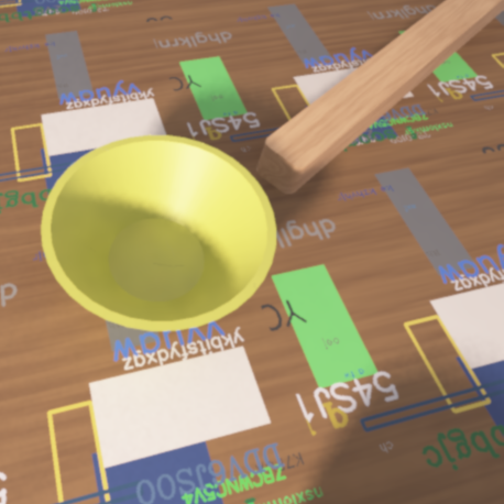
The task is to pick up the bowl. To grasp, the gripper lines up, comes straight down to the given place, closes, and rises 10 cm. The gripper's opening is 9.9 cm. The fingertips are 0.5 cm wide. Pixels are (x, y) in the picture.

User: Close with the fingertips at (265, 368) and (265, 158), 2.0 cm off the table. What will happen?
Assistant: It slips out as the fingers close.
